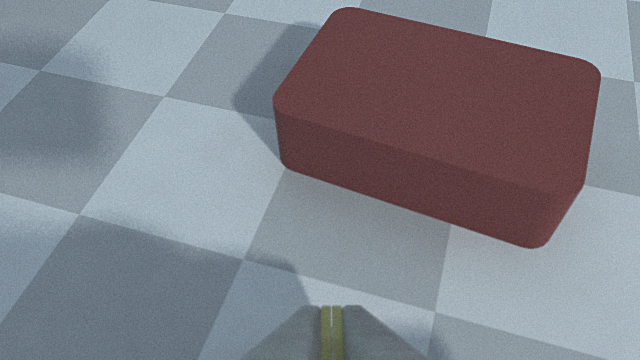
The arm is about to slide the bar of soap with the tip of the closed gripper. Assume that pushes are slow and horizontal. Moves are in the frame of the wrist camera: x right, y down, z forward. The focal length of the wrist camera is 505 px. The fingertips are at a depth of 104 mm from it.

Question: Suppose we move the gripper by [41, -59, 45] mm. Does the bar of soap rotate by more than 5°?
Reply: Yes

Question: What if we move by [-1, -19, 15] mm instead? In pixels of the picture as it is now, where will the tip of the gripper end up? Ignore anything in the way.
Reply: [324, 241]

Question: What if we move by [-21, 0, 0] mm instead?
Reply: [227, 341]
